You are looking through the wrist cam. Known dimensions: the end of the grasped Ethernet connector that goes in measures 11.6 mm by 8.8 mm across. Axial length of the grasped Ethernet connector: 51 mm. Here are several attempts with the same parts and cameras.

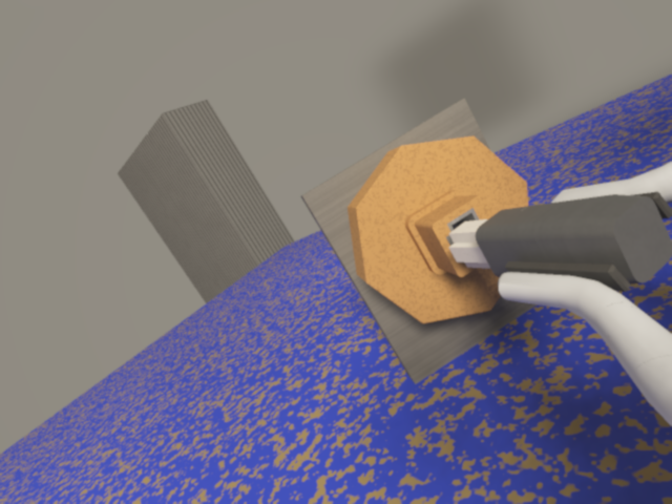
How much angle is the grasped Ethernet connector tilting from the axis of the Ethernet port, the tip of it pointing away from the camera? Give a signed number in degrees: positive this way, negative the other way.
-9
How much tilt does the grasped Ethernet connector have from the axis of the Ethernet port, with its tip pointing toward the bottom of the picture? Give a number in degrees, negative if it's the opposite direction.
8
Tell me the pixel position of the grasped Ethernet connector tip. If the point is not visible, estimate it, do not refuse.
(465, 244)
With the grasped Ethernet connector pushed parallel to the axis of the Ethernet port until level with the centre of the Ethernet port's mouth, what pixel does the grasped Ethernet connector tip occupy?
(460, 243)

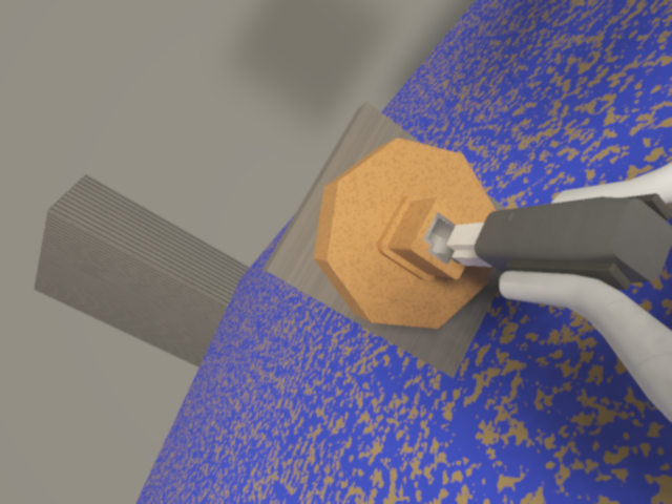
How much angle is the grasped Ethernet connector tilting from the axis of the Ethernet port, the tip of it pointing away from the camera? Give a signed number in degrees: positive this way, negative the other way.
-1
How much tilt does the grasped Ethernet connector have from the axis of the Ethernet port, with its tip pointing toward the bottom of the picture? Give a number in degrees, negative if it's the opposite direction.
2
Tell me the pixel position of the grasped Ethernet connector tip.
(465, 244)
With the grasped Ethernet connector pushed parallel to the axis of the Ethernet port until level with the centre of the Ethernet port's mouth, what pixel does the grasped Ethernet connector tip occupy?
(459, 244)
